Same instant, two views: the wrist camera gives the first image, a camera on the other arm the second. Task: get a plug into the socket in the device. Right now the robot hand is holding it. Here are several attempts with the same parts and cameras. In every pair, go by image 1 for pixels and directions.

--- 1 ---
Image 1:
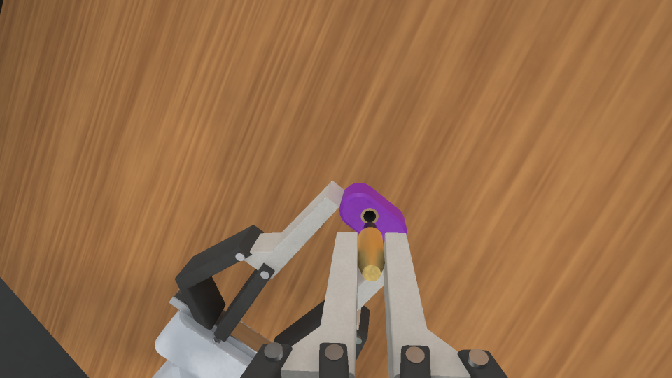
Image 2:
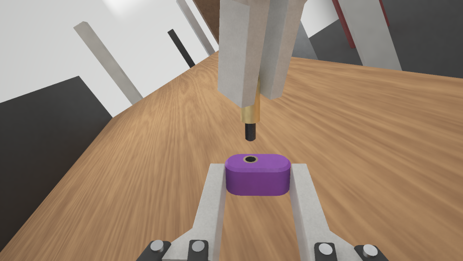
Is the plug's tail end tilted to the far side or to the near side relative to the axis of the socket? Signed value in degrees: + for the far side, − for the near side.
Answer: 0
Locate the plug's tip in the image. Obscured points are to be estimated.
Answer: (370, 226)
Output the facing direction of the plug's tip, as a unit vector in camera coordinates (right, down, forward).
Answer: [0.06, -0.33, 0.94]

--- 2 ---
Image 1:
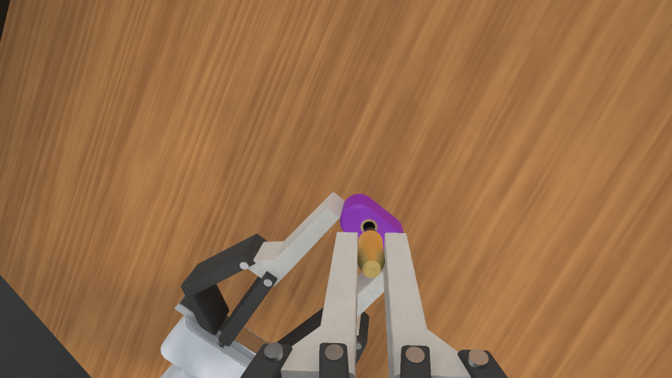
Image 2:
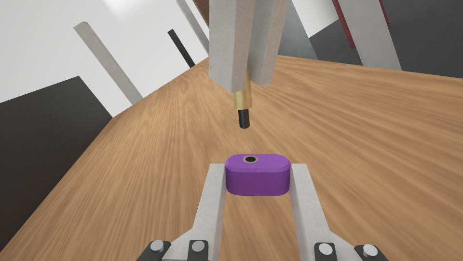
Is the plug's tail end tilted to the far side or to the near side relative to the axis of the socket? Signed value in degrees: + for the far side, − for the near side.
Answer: -6
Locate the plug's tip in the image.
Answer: (370, 232)
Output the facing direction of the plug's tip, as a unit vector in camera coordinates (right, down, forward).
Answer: [0.06, -0.22, 0.97]

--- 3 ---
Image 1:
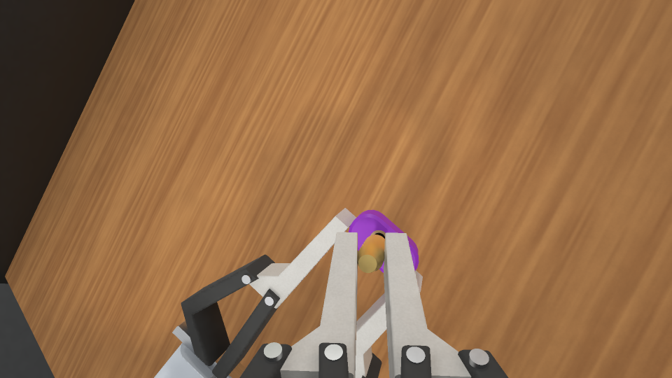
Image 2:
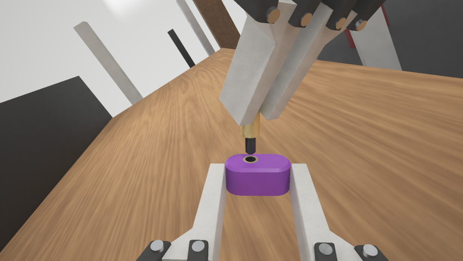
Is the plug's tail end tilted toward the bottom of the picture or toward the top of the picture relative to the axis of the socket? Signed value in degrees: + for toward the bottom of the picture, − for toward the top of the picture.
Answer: 0
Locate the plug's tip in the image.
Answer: (378, 241)
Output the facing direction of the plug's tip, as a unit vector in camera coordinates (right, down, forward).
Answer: [0.19, -0.08, 0.98]
